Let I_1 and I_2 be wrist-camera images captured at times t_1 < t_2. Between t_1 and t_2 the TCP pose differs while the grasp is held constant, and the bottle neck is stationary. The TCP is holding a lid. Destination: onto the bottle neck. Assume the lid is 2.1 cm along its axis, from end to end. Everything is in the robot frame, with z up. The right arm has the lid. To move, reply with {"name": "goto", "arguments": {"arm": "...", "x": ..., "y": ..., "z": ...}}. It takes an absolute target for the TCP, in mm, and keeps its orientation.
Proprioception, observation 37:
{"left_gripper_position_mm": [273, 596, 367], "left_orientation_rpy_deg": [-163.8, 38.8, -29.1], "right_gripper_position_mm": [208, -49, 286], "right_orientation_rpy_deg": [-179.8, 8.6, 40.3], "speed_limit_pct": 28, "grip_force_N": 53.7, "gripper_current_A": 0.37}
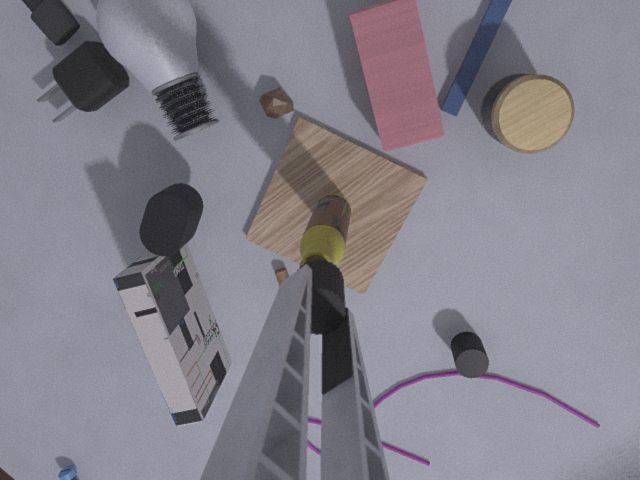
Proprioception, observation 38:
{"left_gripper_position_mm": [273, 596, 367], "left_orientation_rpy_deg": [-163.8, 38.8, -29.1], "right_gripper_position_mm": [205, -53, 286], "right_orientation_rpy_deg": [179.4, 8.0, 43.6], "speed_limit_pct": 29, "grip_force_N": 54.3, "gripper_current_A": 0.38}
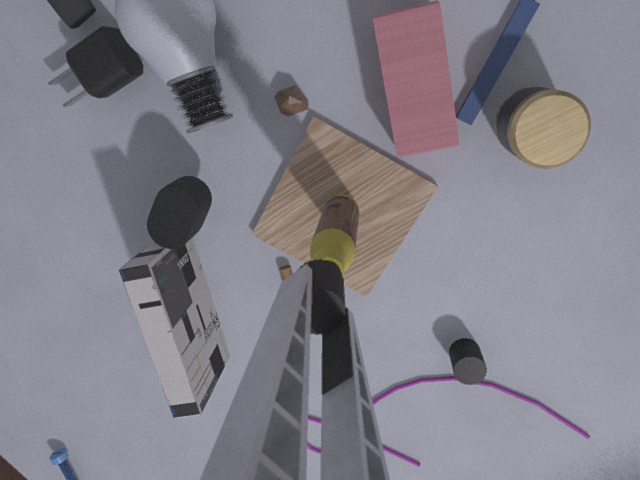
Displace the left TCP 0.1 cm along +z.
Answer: {"name": "goto", "arguments": {"arm": "left", "x": 273, "y": 596, "z": 368}}
